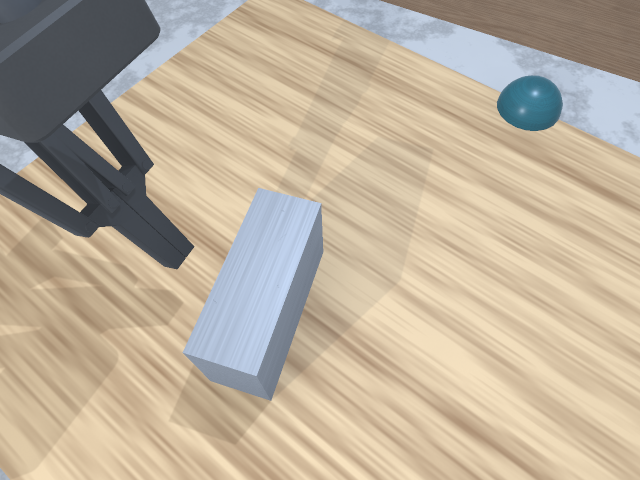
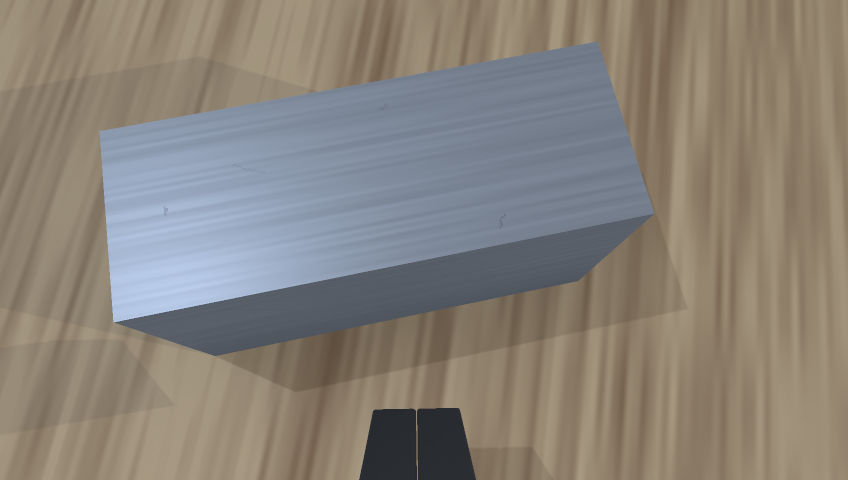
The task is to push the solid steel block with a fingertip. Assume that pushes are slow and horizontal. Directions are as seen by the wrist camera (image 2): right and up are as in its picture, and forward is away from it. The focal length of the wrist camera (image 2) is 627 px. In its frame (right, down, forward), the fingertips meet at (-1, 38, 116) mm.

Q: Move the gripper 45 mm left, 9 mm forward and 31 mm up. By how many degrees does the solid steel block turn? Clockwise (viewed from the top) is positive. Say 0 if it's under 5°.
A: 16

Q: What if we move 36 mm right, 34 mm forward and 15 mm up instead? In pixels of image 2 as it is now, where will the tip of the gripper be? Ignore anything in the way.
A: (568, 333)

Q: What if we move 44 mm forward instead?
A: (418, 387)
